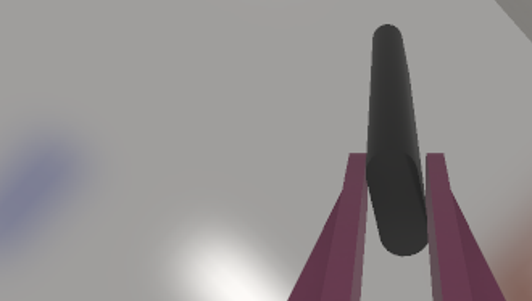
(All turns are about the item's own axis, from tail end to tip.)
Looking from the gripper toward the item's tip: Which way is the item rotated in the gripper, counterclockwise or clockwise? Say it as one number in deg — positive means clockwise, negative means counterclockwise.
-11
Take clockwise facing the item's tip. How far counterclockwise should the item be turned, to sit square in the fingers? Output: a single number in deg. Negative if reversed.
11
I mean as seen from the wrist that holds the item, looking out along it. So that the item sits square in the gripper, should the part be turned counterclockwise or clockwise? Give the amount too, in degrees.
11° clockwise
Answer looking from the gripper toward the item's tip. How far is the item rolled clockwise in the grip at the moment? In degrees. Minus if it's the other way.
-11
